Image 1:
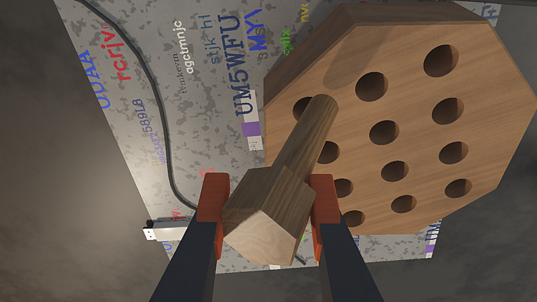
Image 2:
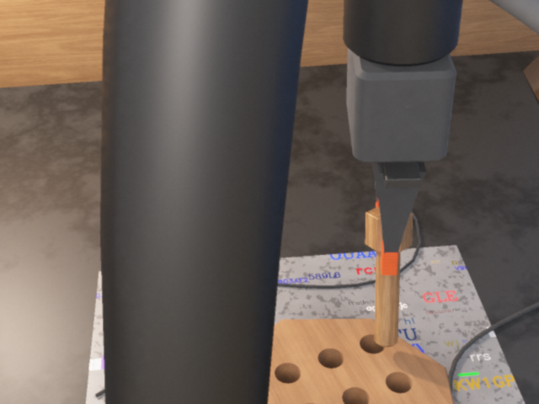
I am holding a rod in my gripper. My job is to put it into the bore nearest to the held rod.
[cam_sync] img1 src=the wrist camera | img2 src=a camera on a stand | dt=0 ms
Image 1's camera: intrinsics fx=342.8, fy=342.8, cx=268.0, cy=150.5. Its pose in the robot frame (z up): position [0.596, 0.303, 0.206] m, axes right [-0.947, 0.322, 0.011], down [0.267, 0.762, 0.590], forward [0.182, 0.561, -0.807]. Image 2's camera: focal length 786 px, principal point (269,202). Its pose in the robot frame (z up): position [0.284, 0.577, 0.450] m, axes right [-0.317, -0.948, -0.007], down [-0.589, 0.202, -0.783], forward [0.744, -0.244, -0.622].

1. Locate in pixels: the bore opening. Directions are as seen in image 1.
(308,110)
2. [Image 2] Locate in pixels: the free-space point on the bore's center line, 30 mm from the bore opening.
(375,313)
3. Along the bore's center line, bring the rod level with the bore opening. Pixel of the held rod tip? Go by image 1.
(322,98)
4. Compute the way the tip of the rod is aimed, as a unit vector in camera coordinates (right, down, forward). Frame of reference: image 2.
[0.02, 0.96, 0.29]
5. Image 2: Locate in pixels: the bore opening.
(372,344)
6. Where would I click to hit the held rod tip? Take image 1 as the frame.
(324,106)
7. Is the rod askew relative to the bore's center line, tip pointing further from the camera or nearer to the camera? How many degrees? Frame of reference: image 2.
21 degrees nearer
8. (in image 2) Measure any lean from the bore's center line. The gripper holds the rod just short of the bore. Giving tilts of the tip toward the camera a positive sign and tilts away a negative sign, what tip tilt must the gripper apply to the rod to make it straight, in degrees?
-21°
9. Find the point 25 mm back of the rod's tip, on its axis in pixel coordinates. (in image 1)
(311,131)
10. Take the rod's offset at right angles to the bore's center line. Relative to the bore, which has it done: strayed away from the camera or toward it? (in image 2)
toward
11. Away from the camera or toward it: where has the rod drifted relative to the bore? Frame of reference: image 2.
Toward it
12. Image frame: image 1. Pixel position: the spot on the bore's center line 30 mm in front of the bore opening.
(314,141)
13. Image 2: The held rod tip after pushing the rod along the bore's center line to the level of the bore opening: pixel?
(384,351)
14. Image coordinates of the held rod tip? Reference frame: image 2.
(386,343)
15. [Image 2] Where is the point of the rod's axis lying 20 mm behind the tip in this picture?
(386,315)
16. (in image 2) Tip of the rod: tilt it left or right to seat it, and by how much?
Left by 5°
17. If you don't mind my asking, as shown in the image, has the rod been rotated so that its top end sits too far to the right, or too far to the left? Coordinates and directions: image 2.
Its top end sits 5° too far to the left.
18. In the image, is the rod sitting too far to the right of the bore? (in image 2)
Yes
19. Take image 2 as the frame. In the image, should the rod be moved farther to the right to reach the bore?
No
